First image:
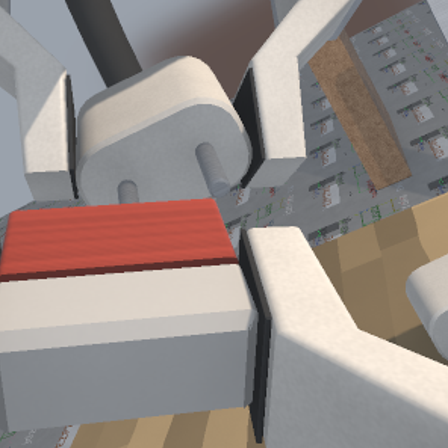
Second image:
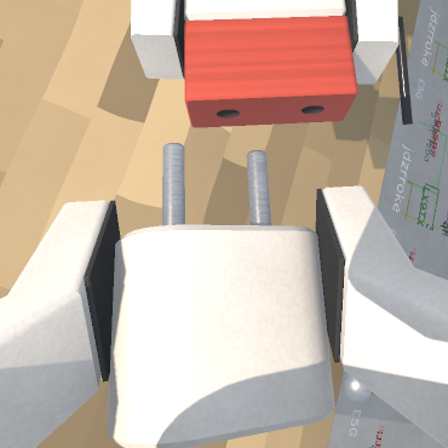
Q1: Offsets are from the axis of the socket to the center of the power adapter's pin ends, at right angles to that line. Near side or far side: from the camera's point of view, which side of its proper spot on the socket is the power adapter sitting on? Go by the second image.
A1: Near side
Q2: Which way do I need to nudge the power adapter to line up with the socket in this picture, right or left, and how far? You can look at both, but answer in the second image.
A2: Right, 12.2 mm
